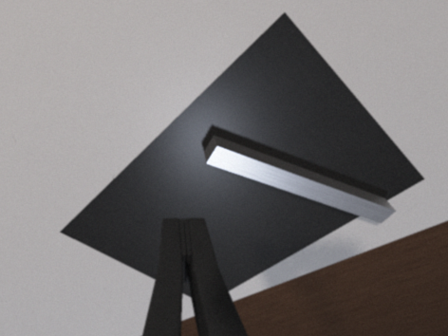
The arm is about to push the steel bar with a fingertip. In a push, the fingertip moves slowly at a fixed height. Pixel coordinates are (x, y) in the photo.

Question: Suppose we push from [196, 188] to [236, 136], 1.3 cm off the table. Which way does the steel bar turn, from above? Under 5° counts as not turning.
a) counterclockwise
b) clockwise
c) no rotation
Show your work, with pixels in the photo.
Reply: In the photo, it goes mostly up.
The center of mass is at [303, 182].
The push's line passes left of the center of mass.
Pushing up, left of the center of mass, turns it clockwise.
Answer: b
